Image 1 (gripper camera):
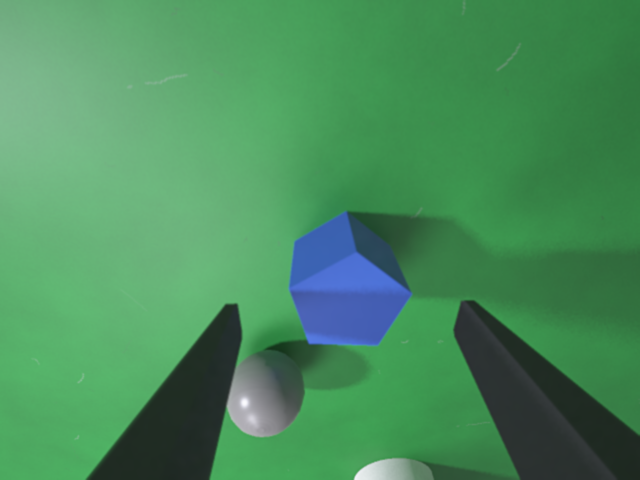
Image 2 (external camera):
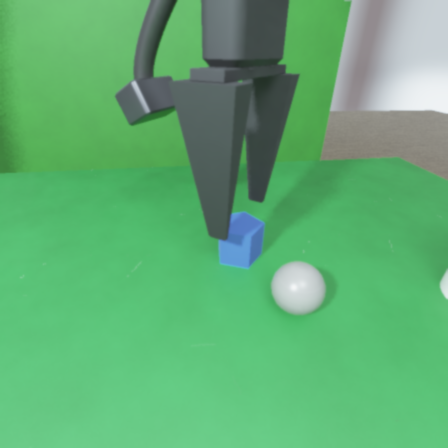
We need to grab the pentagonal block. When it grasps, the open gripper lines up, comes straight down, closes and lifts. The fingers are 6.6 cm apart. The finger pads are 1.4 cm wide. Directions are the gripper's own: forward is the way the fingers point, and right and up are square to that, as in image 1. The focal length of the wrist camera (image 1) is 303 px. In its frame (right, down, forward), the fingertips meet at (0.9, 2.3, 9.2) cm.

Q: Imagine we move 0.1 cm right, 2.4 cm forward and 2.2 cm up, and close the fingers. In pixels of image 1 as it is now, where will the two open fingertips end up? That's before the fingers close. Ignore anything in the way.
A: (251, 219) and (444, 218)

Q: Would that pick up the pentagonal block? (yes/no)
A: no
